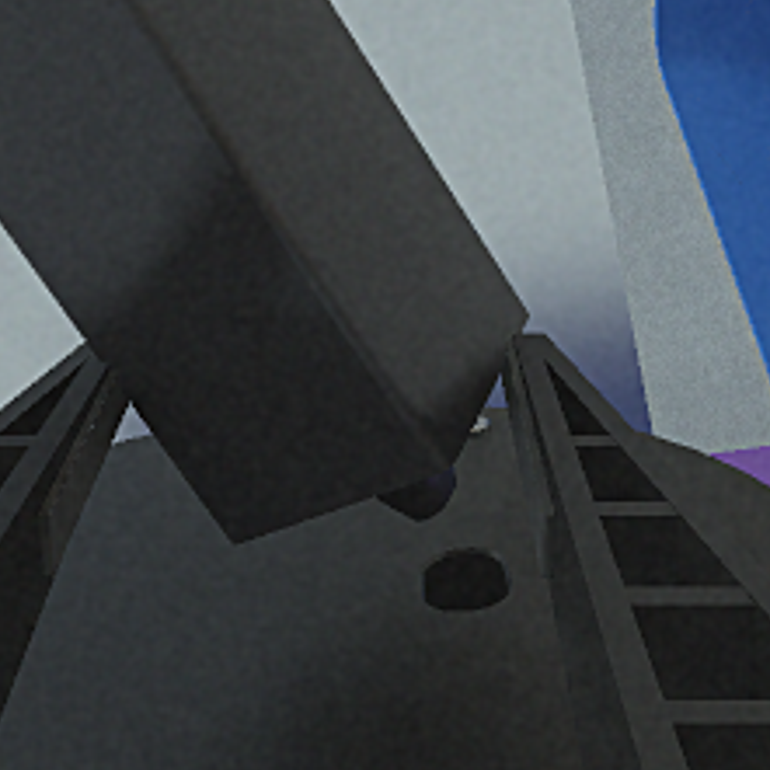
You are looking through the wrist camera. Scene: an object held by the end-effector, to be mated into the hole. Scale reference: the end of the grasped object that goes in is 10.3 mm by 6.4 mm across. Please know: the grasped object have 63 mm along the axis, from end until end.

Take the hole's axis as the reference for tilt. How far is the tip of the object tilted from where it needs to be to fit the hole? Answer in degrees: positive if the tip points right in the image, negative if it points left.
+25°
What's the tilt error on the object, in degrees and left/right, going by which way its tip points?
25° right
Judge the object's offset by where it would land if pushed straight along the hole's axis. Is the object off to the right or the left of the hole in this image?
The left
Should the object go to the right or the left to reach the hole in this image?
The right
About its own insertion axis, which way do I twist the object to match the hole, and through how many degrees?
Counterclockwise, through 26 degrees.
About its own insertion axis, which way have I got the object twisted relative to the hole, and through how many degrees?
Clockwise, through 26 degrees.
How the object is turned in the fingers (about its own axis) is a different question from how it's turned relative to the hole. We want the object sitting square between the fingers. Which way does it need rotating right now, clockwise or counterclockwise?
It needs rotating counterclockwise, by 23°.
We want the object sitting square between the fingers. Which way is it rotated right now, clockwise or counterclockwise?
Right now it's rotated clockwise, by 23°.
